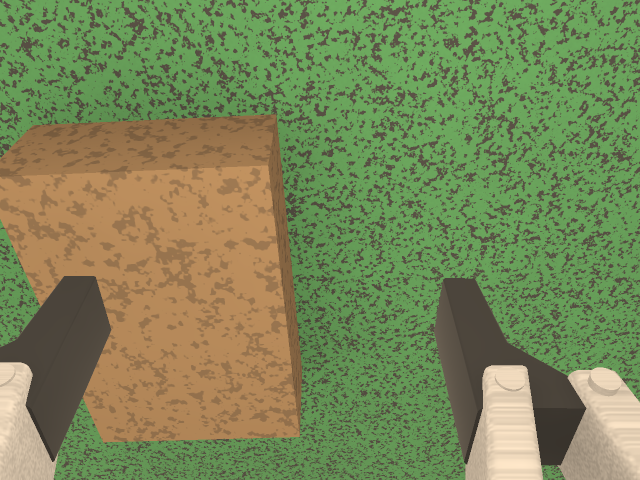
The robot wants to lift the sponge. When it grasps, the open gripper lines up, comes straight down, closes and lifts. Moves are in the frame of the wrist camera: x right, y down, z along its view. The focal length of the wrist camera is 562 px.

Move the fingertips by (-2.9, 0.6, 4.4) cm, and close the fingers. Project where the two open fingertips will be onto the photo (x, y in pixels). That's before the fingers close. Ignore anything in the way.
(60, 307) and (303, 308)

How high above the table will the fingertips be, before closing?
1.4 cm

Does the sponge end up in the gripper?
Yes

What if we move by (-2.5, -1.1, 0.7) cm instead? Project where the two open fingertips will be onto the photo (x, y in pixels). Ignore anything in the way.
(2, 252) and (317, 254)

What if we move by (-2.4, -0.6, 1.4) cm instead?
(26, 271) and (324, 273)
